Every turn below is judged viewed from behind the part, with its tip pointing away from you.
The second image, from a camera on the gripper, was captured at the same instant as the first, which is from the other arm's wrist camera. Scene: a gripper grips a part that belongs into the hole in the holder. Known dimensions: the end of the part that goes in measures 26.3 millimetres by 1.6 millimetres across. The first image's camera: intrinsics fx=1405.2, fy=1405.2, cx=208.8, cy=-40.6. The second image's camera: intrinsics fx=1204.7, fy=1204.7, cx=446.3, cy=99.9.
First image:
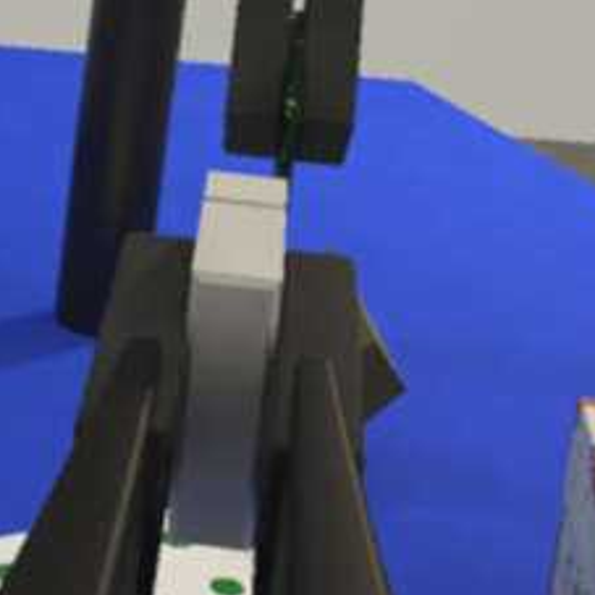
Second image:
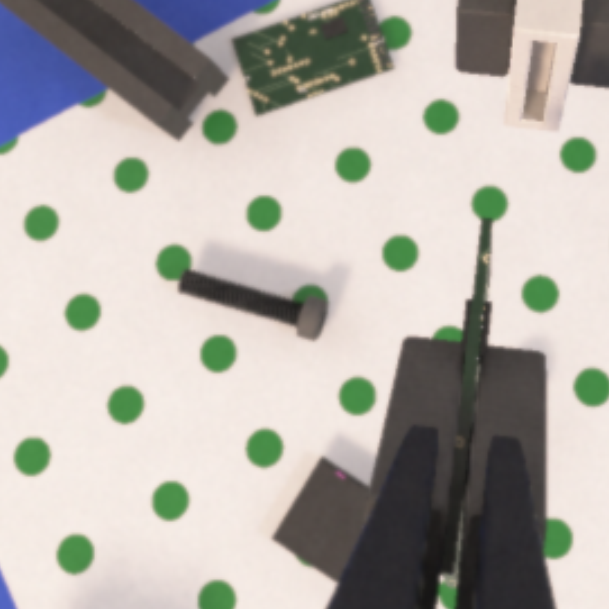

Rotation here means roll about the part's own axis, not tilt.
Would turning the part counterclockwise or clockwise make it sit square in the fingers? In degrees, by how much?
2° clockwise

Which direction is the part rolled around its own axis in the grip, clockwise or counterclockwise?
counterclockwise
